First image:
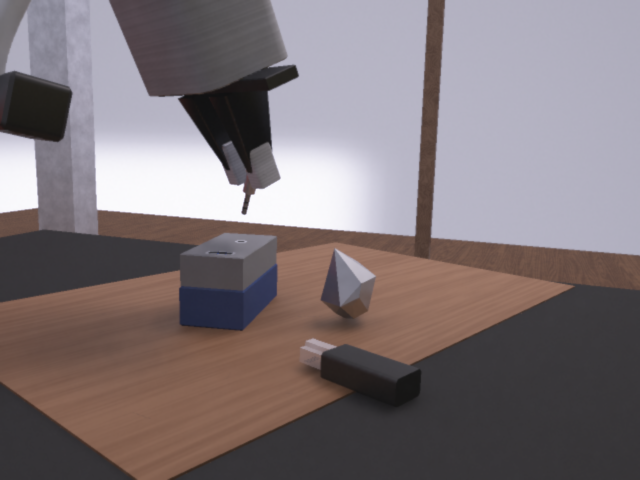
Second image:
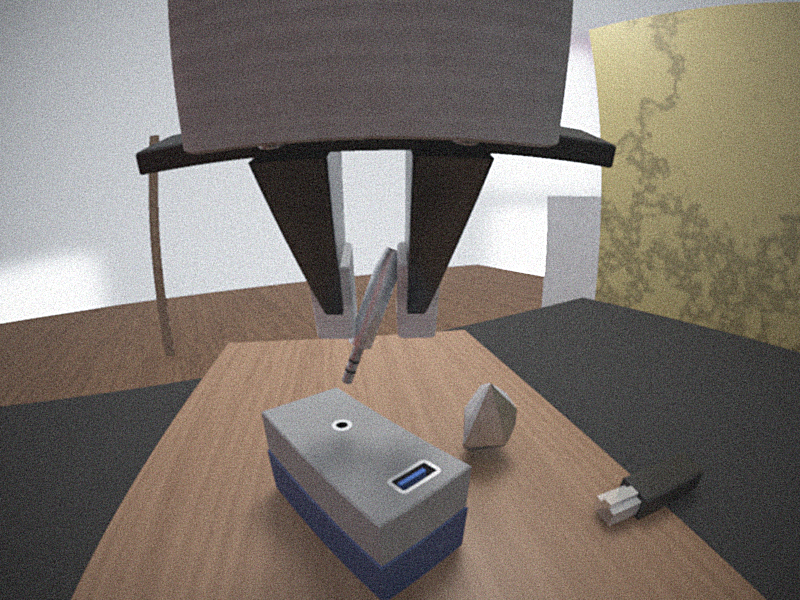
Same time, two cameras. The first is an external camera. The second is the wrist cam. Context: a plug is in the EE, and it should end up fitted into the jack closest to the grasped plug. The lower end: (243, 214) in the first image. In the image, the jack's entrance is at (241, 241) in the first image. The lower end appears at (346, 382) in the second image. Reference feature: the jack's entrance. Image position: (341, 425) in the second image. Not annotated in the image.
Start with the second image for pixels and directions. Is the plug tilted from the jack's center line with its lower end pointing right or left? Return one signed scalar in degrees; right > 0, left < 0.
-21

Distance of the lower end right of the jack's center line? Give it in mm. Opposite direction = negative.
2.5

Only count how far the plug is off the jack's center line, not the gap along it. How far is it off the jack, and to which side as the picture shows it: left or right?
2.5 mm to the right
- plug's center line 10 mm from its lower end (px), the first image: (247, 198)
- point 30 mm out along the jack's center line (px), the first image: (241, 190)
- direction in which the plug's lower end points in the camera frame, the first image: [-0.26, 0.87, 0.42]
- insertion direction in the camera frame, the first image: [-0.03, 0.98, 0.18]
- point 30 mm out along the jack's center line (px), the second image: (335, 342)
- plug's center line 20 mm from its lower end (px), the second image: (366, 326)
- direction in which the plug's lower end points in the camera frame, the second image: [-0.35, 0.92, 0.19]
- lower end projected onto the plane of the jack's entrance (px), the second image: (349, 425)
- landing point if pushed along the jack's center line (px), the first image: (243, 242)
